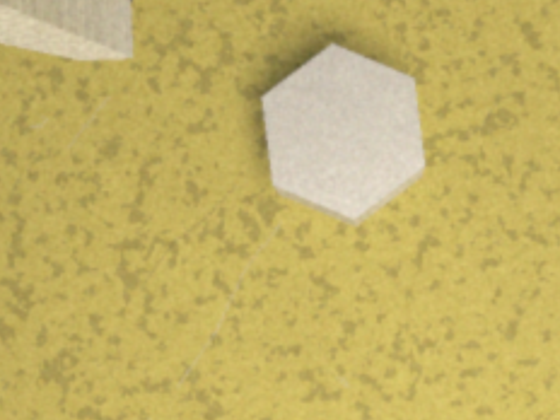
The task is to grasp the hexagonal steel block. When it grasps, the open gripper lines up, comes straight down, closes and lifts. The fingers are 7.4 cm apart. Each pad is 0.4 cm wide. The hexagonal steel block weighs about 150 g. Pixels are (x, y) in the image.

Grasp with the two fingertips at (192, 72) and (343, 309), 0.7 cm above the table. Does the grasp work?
No.
